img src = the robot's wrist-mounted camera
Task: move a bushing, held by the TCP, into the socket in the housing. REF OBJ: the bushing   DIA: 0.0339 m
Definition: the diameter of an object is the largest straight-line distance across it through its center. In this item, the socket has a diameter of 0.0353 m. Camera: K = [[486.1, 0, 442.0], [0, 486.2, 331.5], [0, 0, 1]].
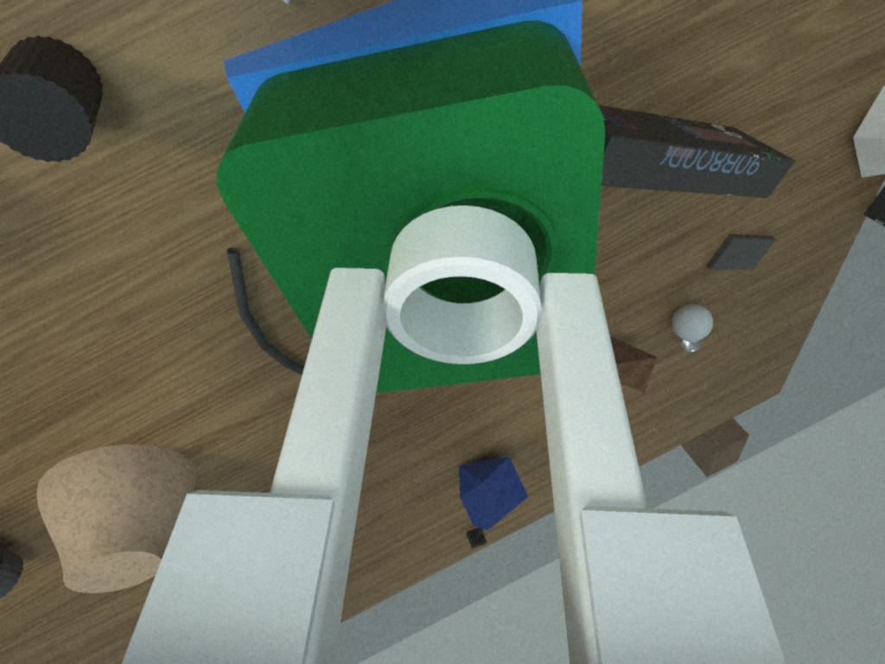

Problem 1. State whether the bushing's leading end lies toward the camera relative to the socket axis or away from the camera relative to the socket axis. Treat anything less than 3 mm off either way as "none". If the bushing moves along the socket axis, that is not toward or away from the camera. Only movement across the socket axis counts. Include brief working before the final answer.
Leading end at (462, 266), socket at (476, 260)
Gap along the axis ≈ 7.7 mm
Pushed straight in, it lands at (461, 244)
Its miss has a component of 17.6 px toward the camera
Scale that way ≈ 3.06 px/mm
Offset = 17.6 / 3.06 = 5.8 mm
Answer: toward
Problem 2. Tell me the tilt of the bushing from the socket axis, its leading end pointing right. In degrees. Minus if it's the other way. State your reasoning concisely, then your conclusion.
Leading end at (462, 266)
10 mm back along its center line: (461, 297)
If it were straight, that would be at (464, 296)
The difference has a component of 2.6 px left
At about 4.52 px/mm, that's 2.6 / 4.52 = 0.6 mm
Its tail end leans asin(0.6 / 10) = 3° that way, so its leading end points right
Answer: 3
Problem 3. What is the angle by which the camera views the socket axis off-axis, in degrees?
42 deg
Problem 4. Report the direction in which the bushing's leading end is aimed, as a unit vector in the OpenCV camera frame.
[0.05, -0.77, 0.63]
